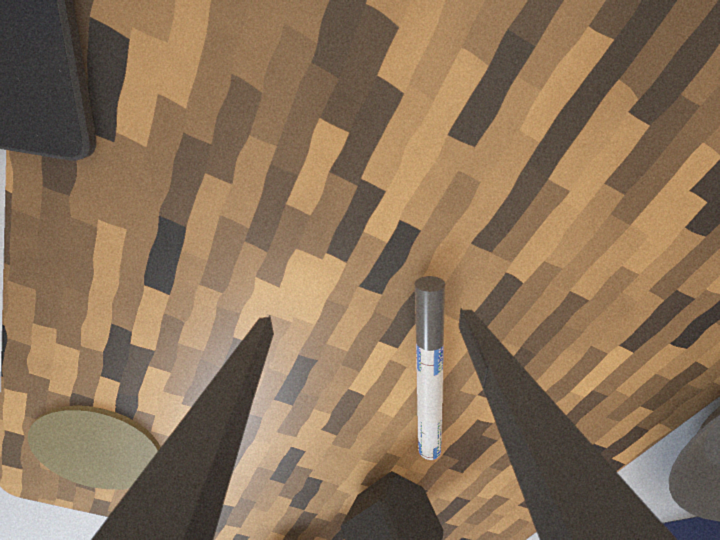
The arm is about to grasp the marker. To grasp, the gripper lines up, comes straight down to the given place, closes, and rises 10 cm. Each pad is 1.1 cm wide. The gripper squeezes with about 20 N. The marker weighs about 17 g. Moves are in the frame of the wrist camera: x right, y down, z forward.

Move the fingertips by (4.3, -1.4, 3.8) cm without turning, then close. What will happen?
It's held firmly, and lifts cleanly.

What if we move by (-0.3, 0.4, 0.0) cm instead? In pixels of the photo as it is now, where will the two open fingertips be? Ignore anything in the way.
(264, 333) and (451, 326)

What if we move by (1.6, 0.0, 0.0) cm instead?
(308, 324) and (495, 317)

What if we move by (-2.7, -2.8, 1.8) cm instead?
(227, 263) and (396, 257)

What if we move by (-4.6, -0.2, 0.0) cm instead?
(170, 319) and (357, 312)

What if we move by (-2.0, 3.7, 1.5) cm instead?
(239, 395) and (411, 389)

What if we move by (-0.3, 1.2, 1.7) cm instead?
(274, 344) and (444, 338)

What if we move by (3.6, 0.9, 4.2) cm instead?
(353, 329) and (502, 323)
